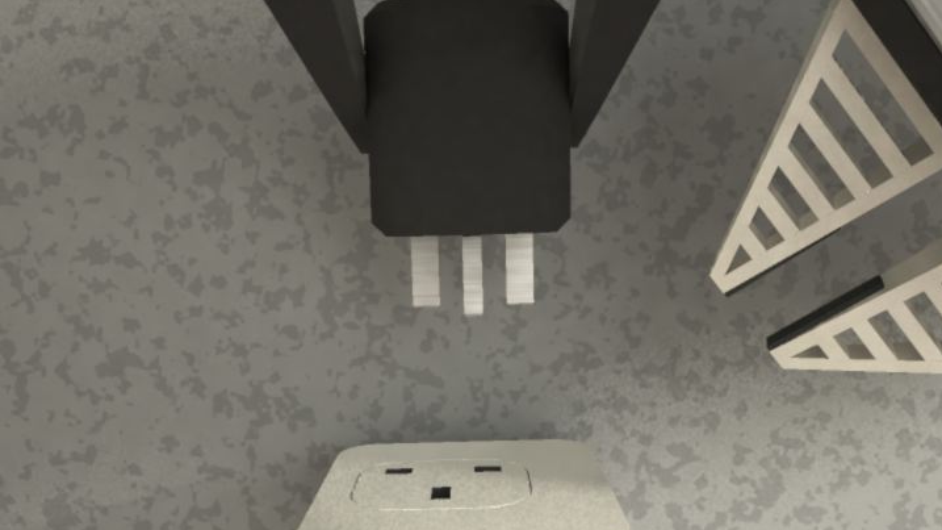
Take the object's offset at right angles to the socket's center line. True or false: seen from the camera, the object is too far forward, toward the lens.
True

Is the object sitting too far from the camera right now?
No

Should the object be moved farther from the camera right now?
Yes

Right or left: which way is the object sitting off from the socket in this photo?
right
